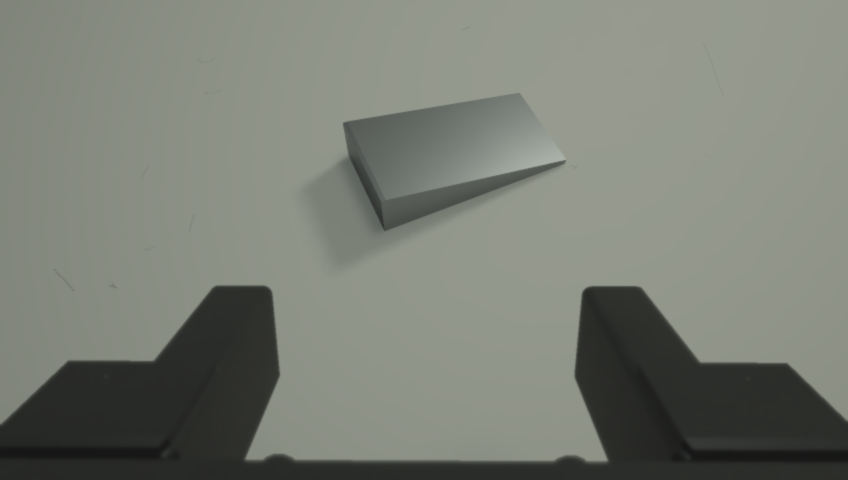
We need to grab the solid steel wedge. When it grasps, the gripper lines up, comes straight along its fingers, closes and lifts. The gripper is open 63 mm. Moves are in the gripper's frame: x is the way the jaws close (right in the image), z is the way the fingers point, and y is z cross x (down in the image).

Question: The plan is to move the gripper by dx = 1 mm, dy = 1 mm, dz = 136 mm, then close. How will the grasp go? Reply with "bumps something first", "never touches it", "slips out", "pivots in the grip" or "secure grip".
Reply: slips out

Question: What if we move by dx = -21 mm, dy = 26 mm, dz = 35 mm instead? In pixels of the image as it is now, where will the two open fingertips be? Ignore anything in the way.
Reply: (239, 355) and (464, 355)

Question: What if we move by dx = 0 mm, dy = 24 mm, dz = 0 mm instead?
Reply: (286, 426) and (568, 427)

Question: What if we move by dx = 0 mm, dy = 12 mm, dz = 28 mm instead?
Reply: (306, 322) and (548, 322)
